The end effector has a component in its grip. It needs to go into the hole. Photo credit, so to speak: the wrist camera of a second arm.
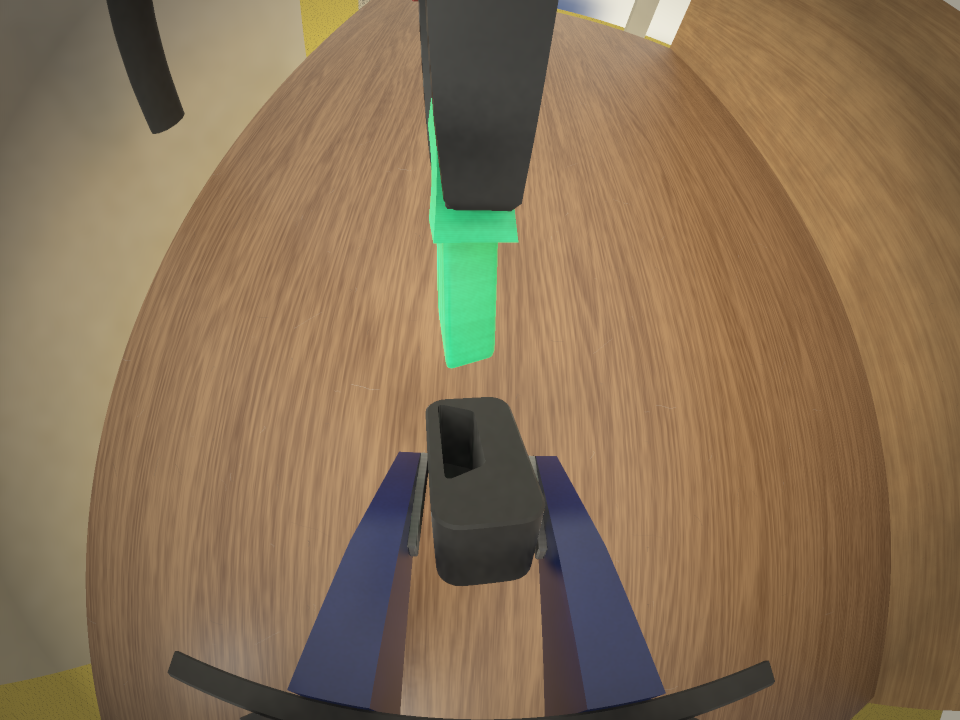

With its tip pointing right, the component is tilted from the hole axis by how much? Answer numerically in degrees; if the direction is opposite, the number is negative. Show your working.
Tip at x=463, y=335
20 mm back along its center line: x=463, y=240
If it were straight, that would be at x=464, y=240
The difference has a component of 1.1 px left
At about 5.2 px/mm, that's 1.1 / 5.2 = 0.2 mm
Its tail end leans asin(0.2 / 20) = 1° that way, so its tip points right
Final answer: 1

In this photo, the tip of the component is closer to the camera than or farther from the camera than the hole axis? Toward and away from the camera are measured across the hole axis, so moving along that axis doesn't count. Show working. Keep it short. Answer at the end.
Tip at x=463, y=335, hole at x=460, y=436
Gap along the axis ≈ 29.3 mm
Pushed straight in, it lands at x=463, y=443
Its miss has a component of 7.3 px closer to the camera
Scale that way ≈ 2.49 px/mm
Offset = 7.3 / 2.49 = 2.9 mm
Final answer: closer

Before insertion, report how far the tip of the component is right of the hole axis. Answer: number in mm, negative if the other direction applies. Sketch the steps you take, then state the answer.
Tip at x=463, y=335, hole at x=460, y=436
Gap along the axis ≈ 29.3 mm
Pushed straight in, it lands at x=463, y=443
Its miss has a component of 3.1 px right
Scale that way ≈ 3.96 px/mm
Offset = 3.1 / 3.96 = 0.8 mm
Final answer: 0.8

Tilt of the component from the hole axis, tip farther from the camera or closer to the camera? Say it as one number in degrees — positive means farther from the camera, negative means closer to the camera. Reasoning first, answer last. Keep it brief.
If it were straight, the component would be seen about 67° from end-on
It's seen about 66° from end-on
Its tail end leans 67 - 66 = 1° closer to the camera, so its tip points farther from the camera
Final answer: 1
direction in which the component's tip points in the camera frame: [-0.01, 0.89, 0.46]
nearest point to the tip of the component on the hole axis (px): x=460, y=330
